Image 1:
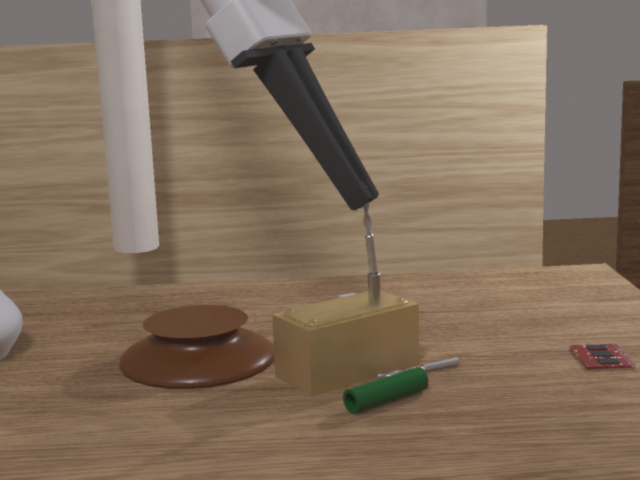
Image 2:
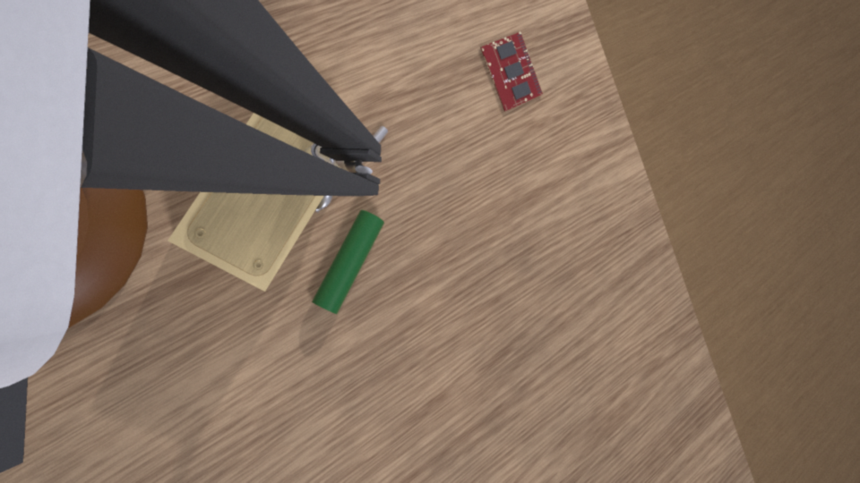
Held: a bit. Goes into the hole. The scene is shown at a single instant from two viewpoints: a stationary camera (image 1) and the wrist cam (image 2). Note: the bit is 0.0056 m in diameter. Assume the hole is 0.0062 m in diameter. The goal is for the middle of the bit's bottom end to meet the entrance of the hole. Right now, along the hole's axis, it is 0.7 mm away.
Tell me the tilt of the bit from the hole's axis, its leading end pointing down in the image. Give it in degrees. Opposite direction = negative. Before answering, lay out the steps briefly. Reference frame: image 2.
Leading end at (321, 151)
50 mm back along its center line: (351, 164)
If it were straight, that would be at (353, 130)
The difference has a component of 33.6 px down in the image
At about 3.0 px/mm, that's 33.6 / 3.0 = 11.2 mm
Its rear end leans asin(11.2 / 50) = 13° that way, so its leading end points up in the image
Answer: -13

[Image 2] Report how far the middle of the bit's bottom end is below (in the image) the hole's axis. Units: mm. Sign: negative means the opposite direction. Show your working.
Leading end at (321, 151), hole at (321, 150)
Gap along the axis ≈ 0.7 mm
Pushed straight in, it lands at (321, 151)
Its miss has a component of 0.6 px down in the image
Scale that way ≈ 2.34 px/mm
Offset = 0.6 / 2.34 = 0.3 mm
Answer: 0.3
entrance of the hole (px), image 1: (373, 273)
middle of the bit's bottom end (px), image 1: (373, 272)
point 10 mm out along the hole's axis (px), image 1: (373, 259)
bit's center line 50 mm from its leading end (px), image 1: (365, 206)
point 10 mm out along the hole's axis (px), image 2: (326, 147)
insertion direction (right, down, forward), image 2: [-0.42, -0.03, 0.91]
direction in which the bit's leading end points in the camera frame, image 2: [-0.40, -0.26, 0.88]
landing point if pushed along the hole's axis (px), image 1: (373, 273)

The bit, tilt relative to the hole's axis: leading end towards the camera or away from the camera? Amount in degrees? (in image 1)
away, 12°

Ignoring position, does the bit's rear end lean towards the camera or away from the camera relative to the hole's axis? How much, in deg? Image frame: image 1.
towards, 12°
